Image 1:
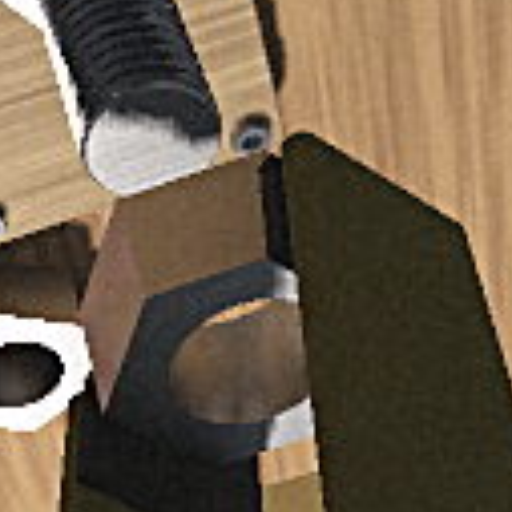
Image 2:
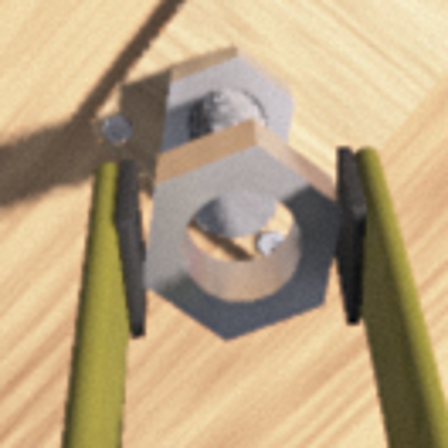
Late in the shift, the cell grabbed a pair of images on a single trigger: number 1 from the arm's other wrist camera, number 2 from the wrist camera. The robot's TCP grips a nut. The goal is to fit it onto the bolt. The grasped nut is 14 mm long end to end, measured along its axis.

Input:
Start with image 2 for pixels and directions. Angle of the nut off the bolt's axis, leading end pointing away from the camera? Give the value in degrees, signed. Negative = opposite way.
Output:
0
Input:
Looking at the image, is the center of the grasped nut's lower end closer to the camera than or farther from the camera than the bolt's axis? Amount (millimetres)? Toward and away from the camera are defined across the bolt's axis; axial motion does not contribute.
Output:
3.8 mm closer
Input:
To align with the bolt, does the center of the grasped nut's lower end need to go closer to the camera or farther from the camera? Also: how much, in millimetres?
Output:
3.8 mm farther
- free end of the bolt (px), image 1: (153, 144)
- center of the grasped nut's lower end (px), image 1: (219, 264)
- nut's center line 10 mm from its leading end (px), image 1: (245, 336)
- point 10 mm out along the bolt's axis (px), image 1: (174, 204)
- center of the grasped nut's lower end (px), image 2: (238, 211)
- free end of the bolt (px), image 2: (234, 196)
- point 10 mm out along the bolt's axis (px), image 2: (236, 218)
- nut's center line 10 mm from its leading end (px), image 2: (240, 237)
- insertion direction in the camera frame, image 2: [0.04, -0.28, 0.96]
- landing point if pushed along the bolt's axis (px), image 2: (234, 174)
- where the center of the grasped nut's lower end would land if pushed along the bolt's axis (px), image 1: (180, 158)
